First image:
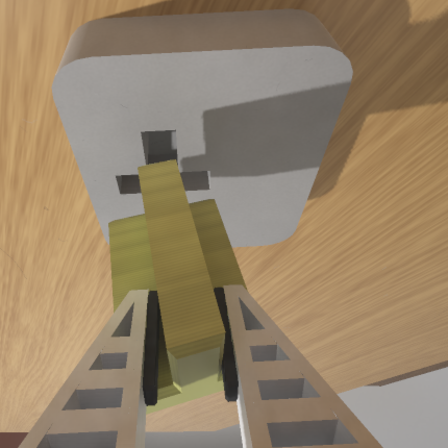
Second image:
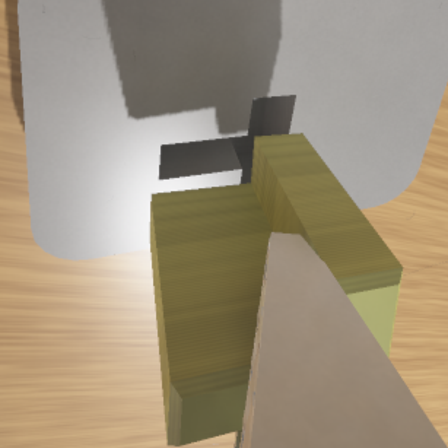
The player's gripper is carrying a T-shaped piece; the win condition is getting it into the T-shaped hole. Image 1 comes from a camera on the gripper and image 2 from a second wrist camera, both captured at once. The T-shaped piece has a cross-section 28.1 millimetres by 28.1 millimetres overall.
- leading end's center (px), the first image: (160, 196)
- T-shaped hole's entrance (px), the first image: (161, 164)
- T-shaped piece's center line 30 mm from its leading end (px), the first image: (189, 332)
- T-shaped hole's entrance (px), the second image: (226, 154)
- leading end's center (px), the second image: (225, 202)
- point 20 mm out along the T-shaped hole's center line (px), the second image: (254, 230)
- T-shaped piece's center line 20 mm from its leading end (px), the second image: (252, 284)
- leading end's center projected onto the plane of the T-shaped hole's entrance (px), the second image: (210, 157)
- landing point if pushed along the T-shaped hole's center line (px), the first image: (160, 156)
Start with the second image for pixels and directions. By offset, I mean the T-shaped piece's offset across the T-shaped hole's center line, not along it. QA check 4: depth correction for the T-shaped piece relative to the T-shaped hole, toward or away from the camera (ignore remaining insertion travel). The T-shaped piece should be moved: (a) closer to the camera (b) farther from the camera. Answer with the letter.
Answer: b
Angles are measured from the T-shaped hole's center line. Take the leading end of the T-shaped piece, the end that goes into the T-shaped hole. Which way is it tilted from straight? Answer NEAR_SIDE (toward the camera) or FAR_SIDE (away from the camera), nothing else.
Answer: FAR_SIDE
